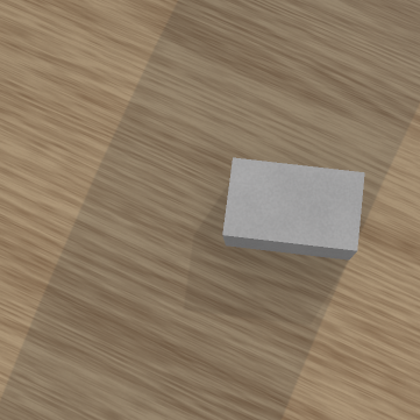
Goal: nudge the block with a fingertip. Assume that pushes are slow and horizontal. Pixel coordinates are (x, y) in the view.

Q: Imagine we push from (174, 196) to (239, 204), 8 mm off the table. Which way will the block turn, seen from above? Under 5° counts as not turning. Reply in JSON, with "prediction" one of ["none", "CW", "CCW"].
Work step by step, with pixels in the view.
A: In the view, it goes mostly right.
The center of mass is at (292, 210).
The push's line passes through the center of mass.
Pushing right, through the center of mass, slides it with almost no turn.
Answer: {"prediction": "none"}
